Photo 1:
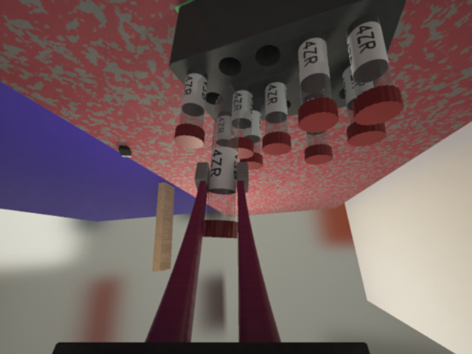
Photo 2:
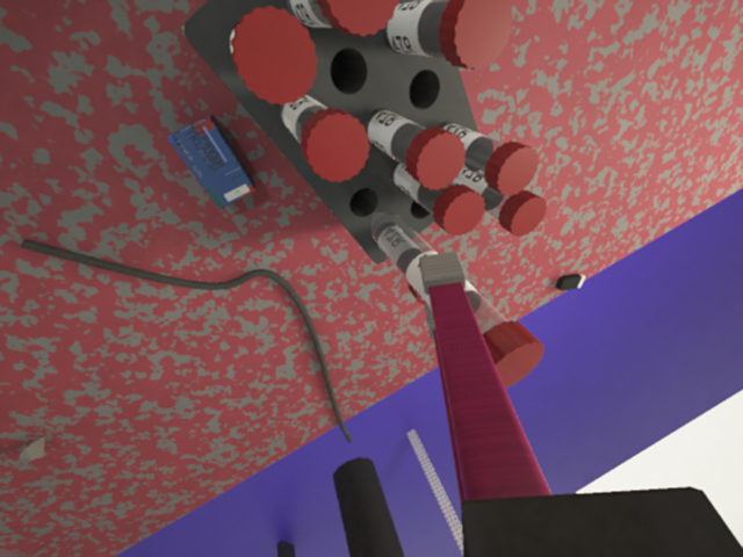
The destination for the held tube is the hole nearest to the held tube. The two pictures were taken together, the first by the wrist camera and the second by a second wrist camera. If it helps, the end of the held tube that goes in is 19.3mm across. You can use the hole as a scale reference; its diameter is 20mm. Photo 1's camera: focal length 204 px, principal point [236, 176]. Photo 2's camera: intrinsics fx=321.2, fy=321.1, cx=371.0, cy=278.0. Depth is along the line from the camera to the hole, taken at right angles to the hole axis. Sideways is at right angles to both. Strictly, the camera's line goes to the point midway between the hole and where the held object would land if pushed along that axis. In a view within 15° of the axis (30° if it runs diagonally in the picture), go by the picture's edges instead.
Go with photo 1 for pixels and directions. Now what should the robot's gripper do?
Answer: It's lined up and straight, so push it straight in.
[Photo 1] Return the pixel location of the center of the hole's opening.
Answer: [230, 66]
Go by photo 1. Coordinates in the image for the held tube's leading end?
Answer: [229, 85]
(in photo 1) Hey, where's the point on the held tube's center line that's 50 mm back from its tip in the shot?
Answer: [225, 140]
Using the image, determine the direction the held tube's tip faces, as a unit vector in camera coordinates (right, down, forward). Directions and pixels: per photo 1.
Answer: [0.05, -0.96, 0.29]
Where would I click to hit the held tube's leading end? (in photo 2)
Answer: [375, 215]
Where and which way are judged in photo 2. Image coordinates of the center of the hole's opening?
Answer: [364, 202]
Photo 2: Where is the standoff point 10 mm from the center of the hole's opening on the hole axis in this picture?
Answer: [369, 209]
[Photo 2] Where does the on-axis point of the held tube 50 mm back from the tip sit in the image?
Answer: [414, 258]
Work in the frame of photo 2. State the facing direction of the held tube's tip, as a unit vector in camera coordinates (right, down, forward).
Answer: [-0.38, -0.57, 0.73]
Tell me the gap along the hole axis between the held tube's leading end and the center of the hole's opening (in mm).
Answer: 19.6 mm
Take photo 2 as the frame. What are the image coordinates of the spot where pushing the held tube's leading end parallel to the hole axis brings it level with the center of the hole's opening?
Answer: [363, 202]
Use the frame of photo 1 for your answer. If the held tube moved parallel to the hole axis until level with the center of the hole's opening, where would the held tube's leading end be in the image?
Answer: [230, 66]
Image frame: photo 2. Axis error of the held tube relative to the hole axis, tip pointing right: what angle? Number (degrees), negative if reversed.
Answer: 0
